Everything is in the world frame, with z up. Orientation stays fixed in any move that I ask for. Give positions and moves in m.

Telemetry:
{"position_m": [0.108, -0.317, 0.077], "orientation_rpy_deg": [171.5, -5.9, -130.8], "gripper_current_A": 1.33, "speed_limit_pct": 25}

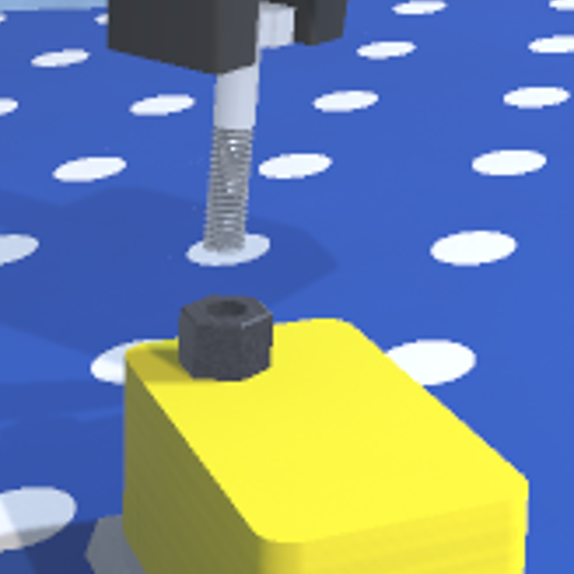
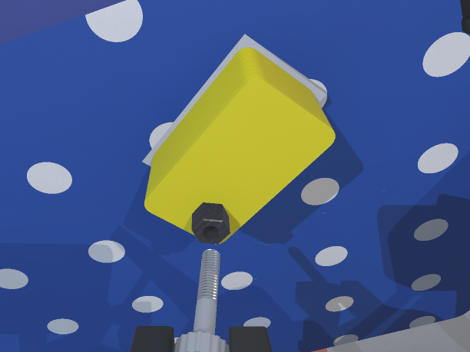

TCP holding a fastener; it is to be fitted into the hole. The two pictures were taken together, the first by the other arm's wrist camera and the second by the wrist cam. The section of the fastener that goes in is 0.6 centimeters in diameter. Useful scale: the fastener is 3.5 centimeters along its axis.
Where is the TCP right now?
[0.108, -0.317, 0.077]
